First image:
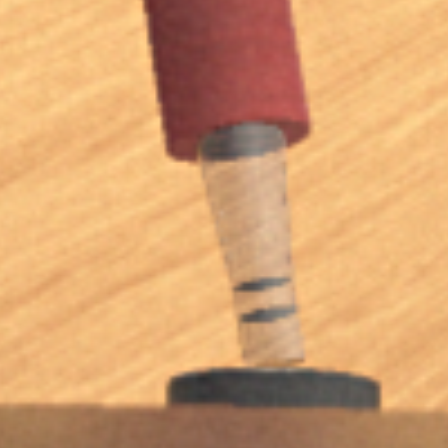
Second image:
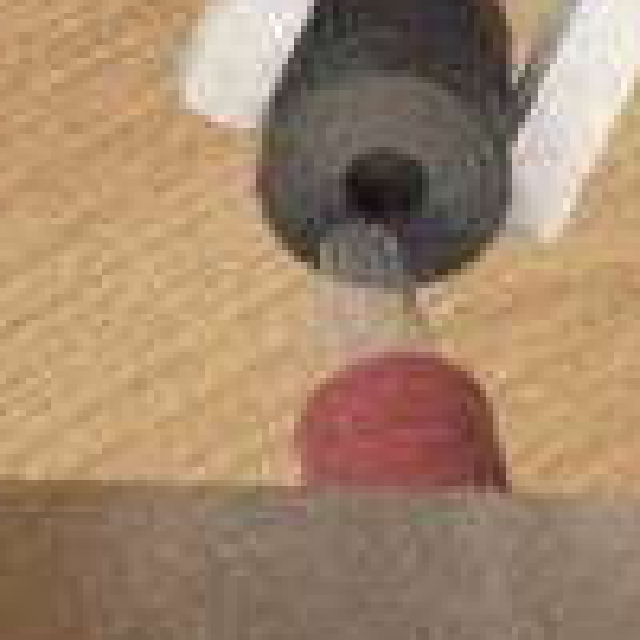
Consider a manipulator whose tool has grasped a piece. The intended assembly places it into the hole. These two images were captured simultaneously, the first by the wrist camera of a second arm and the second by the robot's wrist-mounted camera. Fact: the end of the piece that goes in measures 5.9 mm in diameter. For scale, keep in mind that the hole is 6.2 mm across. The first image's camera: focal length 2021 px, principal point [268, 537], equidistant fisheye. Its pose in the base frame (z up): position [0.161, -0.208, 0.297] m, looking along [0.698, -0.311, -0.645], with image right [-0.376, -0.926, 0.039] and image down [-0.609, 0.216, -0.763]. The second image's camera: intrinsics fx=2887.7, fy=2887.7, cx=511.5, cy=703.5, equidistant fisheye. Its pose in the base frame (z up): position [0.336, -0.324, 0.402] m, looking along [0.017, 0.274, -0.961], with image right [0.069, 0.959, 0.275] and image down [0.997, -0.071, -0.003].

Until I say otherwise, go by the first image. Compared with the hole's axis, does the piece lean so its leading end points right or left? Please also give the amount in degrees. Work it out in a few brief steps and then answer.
Leading end at [275, 365]
30 mm back along its center line: [226, 65]
If it were straight, that would be at [281, 61]
The difference has a component of 54.1 px left
At about 10.29 px/mm, that's 54.1 / 10.29 = 5.3 mm
Its tail end leans asin(5.3 / 30) = 10° that way, so its leading end points right
=> right, 10 deg

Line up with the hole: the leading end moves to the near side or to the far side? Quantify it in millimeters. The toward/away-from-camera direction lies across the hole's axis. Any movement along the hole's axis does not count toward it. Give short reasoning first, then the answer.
The first image: leading end at [275, 365], hole at [274, 381]
The second image: leading end at [357, 248], hole at [384, 186]
Let g be the gap along the axis, d the offset away from the first image's camera, and s the offset to the right in the first image
s ≈ 0.1 mm
In the first image it looks 1.5 mm out along the axis: 0.99 g - 0.14 d = 1.5
In the second image it looks 4.9 mm out along the axis: 0.51 g + 0.8 d - 0.3 s = 4.9
Solving: g = 2.2 mm, d = 4.8 mm
=> near side, 4.8 mm
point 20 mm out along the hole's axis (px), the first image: [278, 170]
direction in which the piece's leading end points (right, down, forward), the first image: [0.16, 0.99, -0.06]
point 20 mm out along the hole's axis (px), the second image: [375, 329]
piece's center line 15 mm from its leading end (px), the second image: [382, 368]
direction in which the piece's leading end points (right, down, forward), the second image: [-0.16, -0.71, 0.69]
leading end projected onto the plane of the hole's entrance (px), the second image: [359, 233]
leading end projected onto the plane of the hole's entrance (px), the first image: [274, 388]

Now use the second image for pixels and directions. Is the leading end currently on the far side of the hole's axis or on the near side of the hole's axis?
far side
